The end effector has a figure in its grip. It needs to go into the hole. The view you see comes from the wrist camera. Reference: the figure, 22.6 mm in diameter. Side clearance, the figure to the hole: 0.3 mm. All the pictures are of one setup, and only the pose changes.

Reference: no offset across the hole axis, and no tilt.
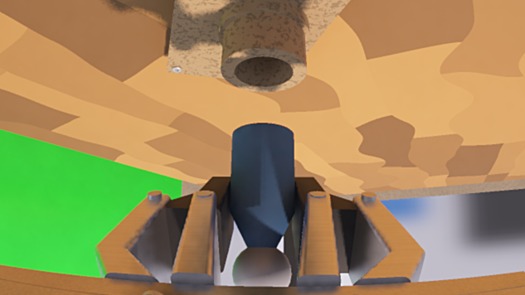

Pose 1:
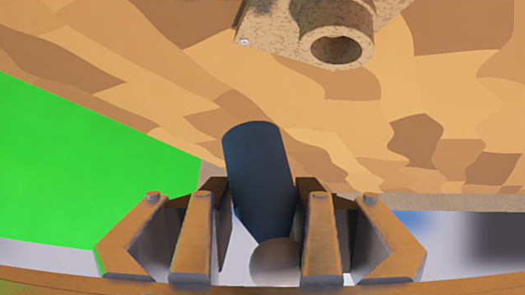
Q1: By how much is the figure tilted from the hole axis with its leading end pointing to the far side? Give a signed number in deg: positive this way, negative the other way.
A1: 9

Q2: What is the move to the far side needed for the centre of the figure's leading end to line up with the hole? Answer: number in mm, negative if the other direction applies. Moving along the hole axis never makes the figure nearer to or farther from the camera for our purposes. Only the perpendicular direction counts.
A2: 4.6
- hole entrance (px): [336, 50]
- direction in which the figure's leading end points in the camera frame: [-0.20, -0.93, 0.32]

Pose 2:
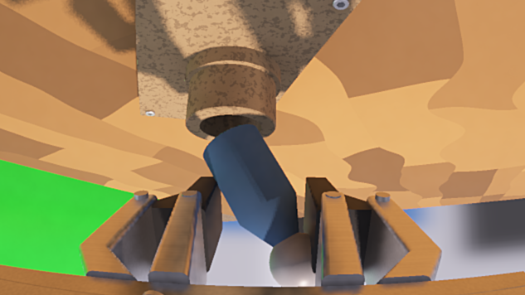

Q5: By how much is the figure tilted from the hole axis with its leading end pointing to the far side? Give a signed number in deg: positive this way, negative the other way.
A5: 6

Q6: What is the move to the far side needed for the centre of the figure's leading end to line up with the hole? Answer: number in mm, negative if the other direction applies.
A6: 0.0
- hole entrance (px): [230, 127]
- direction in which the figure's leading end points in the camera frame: [-0.49, -0.85, 0.20]

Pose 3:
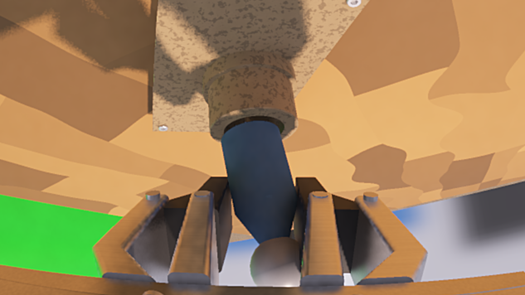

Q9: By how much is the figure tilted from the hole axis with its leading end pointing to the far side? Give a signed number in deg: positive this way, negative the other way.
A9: 5

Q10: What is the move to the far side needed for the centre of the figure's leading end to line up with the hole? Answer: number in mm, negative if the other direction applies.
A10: 0.0
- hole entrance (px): [254, 130]
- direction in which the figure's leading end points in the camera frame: [-0.21, -0.92, 0.32]

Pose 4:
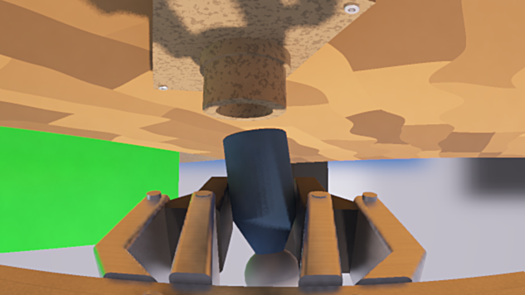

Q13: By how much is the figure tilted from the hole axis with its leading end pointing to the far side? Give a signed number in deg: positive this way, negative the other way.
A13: 0

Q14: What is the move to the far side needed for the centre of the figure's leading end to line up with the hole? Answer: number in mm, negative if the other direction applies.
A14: 15.8
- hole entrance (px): [244, 111]
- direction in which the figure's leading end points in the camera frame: [-0.13, -0.99, 0.00]

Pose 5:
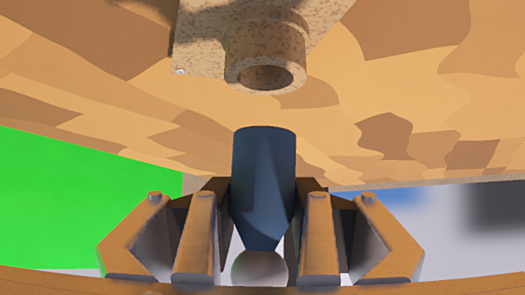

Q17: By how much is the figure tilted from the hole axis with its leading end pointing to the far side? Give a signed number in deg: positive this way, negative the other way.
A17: -3

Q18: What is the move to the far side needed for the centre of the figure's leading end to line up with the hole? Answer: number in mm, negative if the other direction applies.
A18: 8.8
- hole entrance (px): [265, 78]
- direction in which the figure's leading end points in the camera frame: [0.04, -1.00, 0.07]

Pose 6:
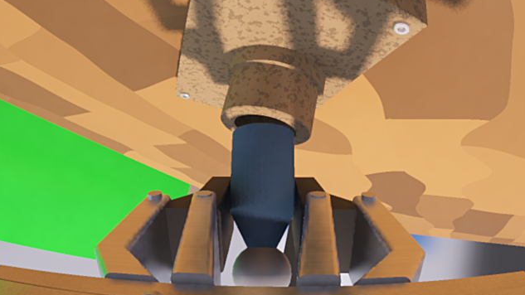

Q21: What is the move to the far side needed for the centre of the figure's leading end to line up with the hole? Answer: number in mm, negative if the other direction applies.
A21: -0.1
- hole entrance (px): [265, 128]
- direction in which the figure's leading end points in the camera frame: [0.01, -0.99, 0.17]

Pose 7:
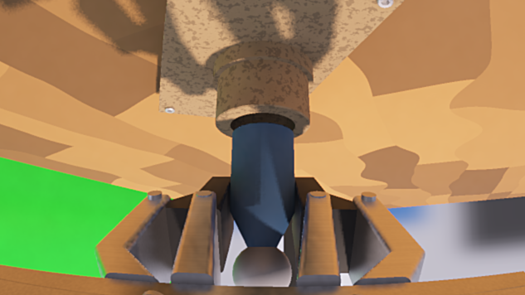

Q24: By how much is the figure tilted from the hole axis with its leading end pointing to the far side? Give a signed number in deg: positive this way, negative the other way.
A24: 0

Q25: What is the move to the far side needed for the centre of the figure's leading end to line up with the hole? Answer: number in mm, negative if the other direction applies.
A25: -3.6
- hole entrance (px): [262, 126]
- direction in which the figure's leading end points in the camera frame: [0.01, -0.98, 0.18]
